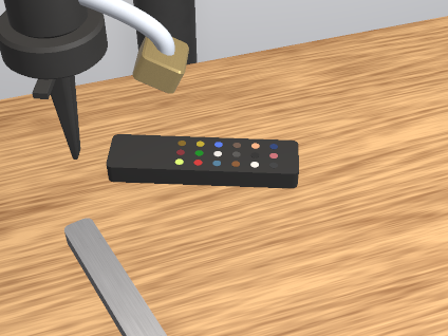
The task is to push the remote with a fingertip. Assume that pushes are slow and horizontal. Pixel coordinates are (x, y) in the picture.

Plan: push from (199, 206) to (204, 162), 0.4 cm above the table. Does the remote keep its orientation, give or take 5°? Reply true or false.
true
